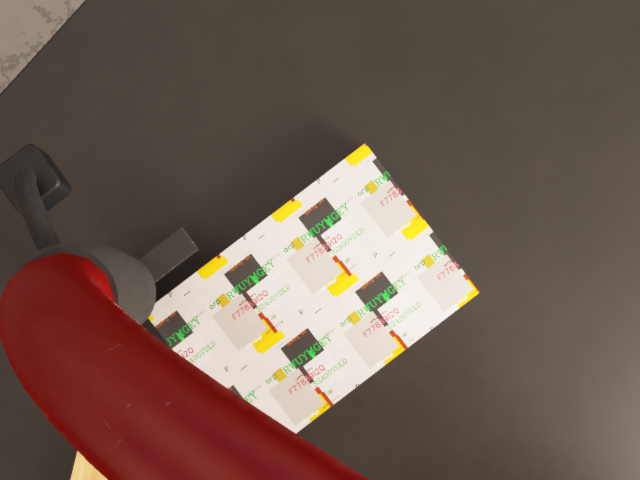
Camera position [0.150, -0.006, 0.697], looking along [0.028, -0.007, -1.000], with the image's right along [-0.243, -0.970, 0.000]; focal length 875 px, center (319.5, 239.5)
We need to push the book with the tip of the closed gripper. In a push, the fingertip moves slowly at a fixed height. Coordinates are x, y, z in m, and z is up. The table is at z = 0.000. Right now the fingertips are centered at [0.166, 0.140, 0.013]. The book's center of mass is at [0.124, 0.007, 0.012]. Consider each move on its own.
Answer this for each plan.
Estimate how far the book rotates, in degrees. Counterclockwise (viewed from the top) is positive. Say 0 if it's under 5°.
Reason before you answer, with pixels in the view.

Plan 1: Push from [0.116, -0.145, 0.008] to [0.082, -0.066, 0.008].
Center of mass: [311, 301]
Path: [502, 264] to [415, 330]
Looking along the push, its line passes 0.068 m left of the center of mass.
Pushing on the left turns it clockwise.
Answer: -17

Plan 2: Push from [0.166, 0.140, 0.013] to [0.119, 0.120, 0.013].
Center of mass: [311, 301]
Path: [134, 291] to [173, 343]
Looking along the push, its line passes 0.105 m right of the center of mass.
Pushing on the right turns it counterclockwise.
Answer: 13
